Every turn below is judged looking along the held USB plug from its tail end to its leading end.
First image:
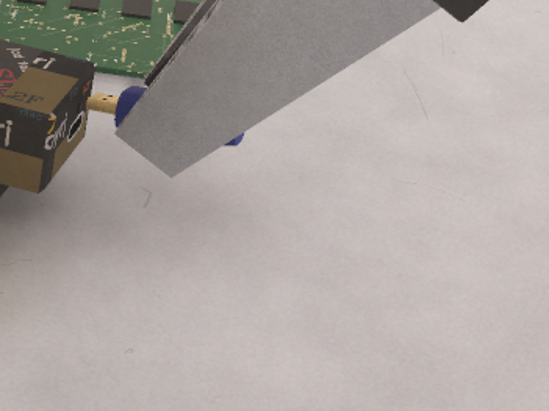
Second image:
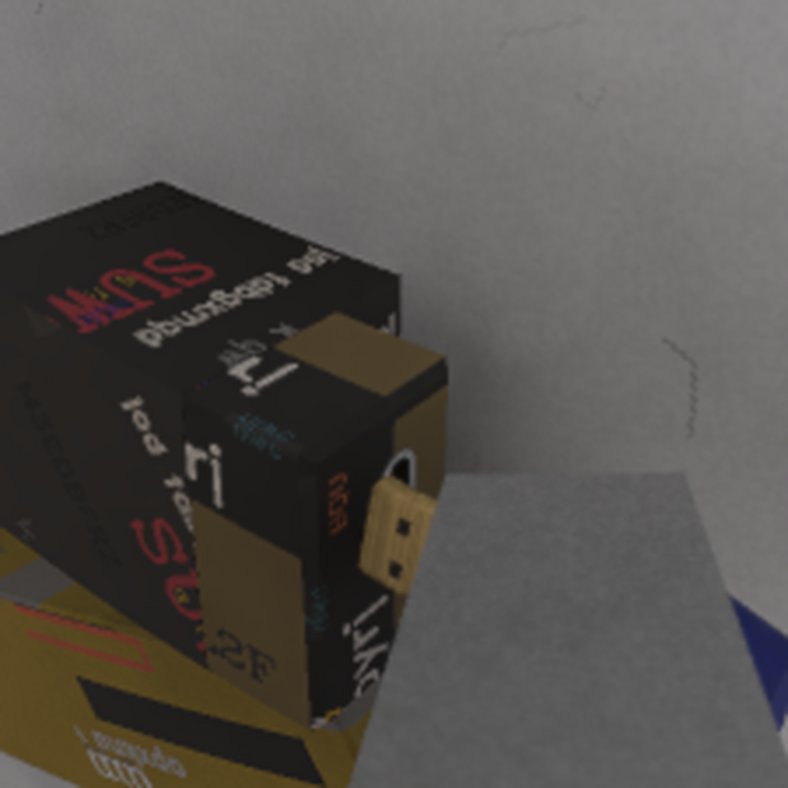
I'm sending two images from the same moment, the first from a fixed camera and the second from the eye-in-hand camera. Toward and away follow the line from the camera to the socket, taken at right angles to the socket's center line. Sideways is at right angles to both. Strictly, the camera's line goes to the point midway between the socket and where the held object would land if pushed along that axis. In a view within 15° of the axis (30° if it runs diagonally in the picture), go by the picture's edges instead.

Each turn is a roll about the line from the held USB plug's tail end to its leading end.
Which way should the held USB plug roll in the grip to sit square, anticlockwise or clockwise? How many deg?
Anticlockwise, 23 degrees
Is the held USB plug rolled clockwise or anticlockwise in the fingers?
Clockwise
